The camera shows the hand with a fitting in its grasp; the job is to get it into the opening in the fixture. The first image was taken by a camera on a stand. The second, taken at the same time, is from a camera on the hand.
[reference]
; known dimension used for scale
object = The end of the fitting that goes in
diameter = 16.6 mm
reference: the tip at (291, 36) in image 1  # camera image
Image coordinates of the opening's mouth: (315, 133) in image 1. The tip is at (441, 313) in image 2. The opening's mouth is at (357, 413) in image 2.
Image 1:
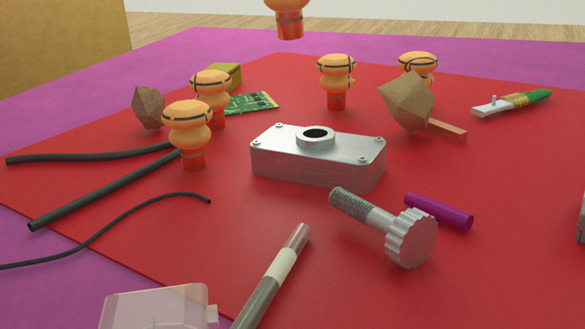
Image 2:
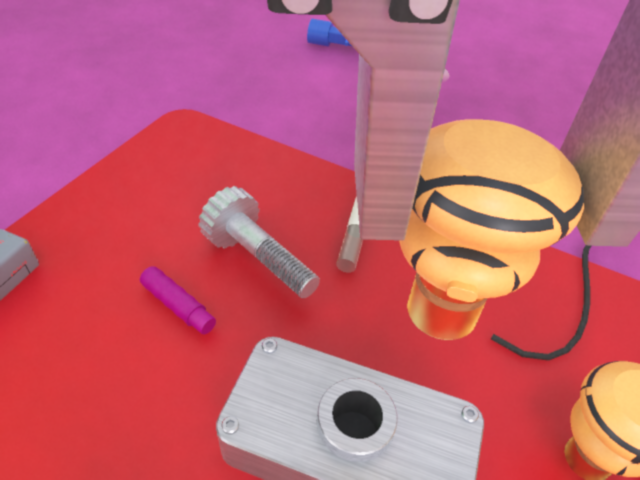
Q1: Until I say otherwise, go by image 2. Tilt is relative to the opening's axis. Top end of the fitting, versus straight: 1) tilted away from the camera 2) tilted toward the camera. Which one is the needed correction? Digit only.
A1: 2
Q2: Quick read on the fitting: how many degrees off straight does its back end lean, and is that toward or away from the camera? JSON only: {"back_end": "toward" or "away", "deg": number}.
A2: {"back_end": "away", "deg": 4}
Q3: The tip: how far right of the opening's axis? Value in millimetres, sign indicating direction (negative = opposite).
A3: 14.3
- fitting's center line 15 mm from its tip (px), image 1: (288, 12)
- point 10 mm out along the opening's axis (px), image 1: (314, 119)
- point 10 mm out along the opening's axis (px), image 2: (360, 399)
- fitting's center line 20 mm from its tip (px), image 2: (462, 253)
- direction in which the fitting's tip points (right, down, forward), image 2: [-0.08, 0.73, 0.68]
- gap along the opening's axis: 63.5 mm
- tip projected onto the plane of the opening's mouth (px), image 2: (400, 427)
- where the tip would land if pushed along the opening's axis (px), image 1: (295, 130)
